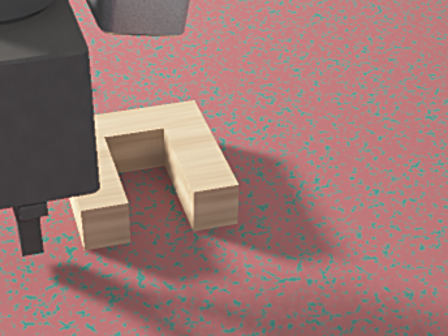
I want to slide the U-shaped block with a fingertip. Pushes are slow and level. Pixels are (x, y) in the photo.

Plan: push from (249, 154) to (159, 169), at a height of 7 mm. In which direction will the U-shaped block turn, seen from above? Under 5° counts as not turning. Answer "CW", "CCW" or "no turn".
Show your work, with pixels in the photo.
In the photo, it goes mostly left.
The center of mass is at (140, 165). Projected to the push's height, it's at (141, 172).
The push's line passes through the center of mass.
Pushing left, through the center of mass, slides it with almost no turn.
Answer: no turn
